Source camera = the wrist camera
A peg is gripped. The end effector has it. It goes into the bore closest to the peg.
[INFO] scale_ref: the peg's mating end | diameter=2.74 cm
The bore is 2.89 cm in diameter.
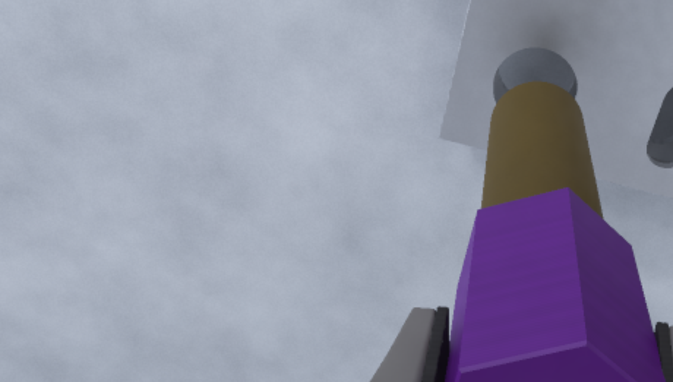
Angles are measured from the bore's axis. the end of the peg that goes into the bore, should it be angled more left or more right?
right
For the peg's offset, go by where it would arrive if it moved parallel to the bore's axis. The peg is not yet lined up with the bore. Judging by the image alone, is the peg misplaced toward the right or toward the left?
Toward the right
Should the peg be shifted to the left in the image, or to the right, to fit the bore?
It should be shifted to the left.
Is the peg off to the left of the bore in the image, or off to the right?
It's off to the right.
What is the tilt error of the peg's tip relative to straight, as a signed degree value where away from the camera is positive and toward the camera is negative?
+2°
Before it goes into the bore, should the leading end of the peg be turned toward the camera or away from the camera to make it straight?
toward
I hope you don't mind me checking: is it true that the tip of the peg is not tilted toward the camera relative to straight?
Yes
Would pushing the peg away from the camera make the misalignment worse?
No
